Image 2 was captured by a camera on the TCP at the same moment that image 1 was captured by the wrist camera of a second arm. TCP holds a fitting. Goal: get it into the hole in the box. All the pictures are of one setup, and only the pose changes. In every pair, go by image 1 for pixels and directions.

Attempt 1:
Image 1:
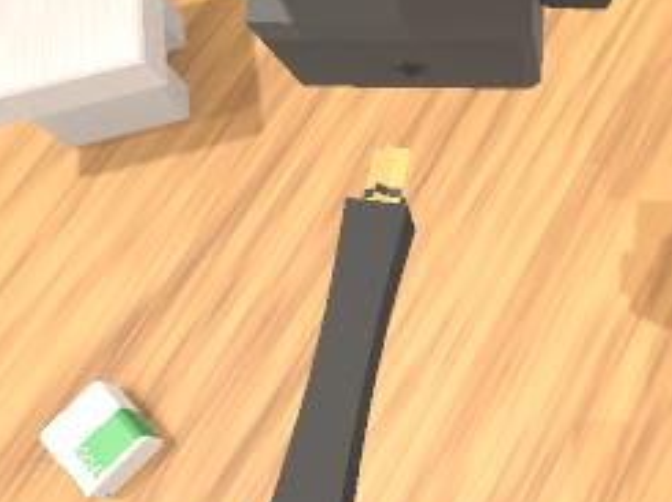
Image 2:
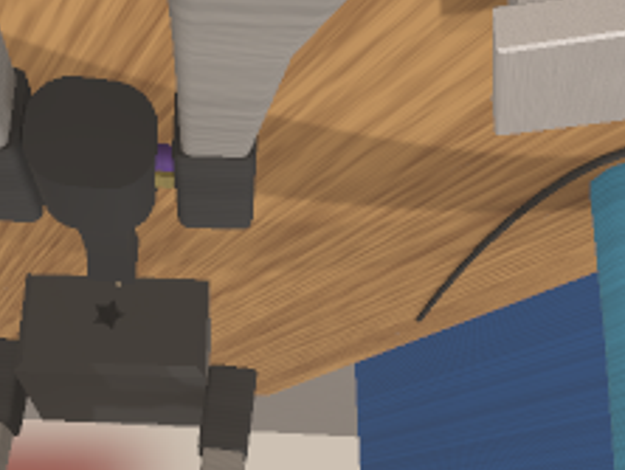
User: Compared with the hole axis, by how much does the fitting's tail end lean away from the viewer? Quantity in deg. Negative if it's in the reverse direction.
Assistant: -12
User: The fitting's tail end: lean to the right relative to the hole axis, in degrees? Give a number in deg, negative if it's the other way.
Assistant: -7

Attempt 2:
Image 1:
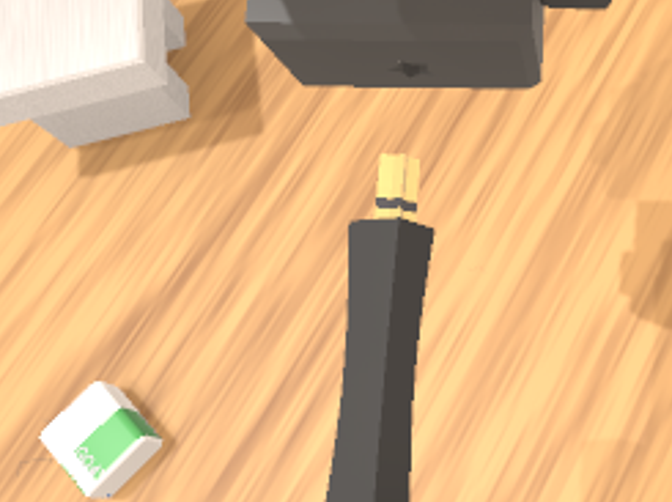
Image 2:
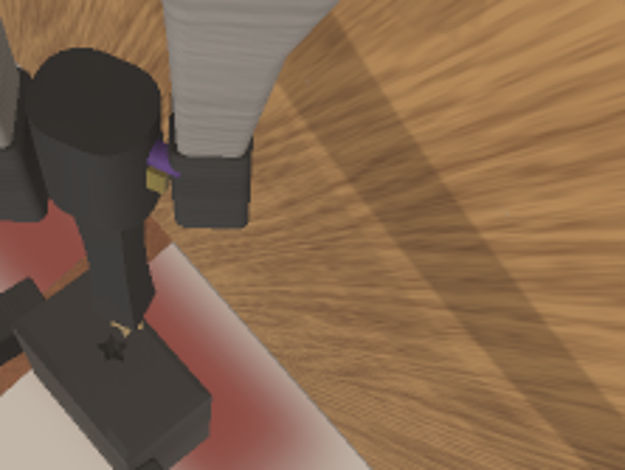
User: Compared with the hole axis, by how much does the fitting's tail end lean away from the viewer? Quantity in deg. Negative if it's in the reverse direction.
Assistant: 0
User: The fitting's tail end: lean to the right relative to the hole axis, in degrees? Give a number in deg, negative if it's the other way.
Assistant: 0

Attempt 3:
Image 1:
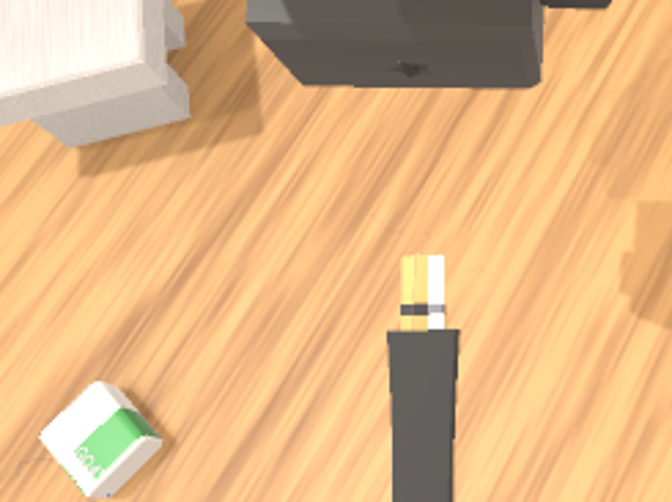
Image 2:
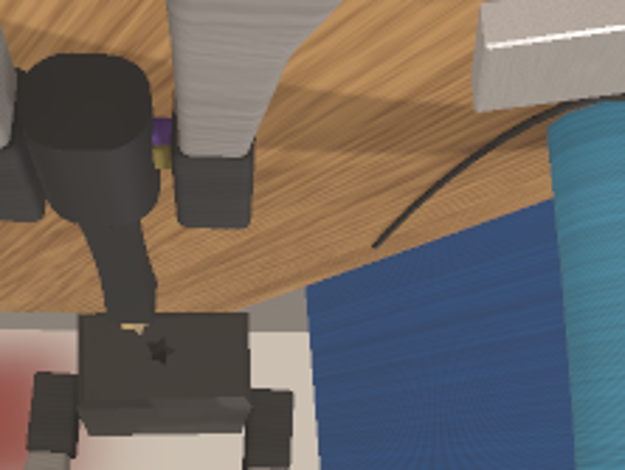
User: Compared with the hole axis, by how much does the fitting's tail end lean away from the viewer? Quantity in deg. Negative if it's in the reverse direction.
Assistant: 3
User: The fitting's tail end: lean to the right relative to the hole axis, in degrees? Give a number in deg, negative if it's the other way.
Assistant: 4
